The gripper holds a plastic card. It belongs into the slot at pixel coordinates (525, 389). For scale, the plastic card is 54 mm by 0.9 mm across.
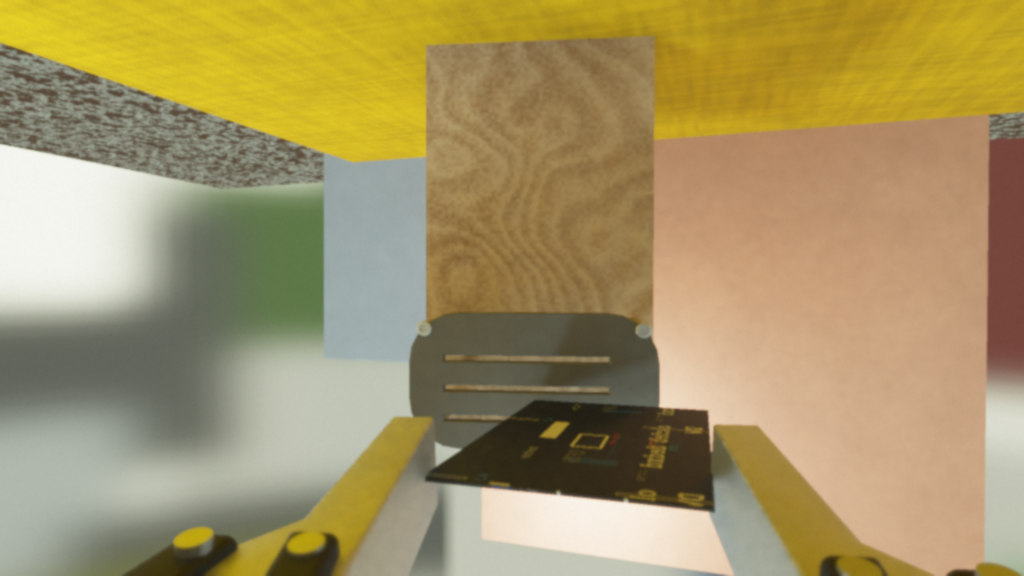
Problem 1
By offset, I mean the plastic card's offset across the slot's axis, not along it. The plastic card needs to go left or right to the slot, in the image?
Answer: Left
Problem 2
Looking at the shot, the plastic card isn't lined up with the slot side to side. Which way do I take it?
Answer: Left
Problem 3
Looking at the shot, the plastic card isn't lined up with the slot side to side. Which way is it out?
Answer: Right
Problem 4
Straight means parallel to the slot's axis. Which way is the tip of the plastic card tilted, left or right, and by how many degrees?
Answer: Right, 11.6 degrees
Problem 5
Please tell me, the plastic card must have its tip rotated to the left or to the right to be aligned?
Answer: To the left.
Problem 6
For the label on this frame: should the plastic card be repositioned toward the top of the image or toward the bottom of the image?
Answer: Top
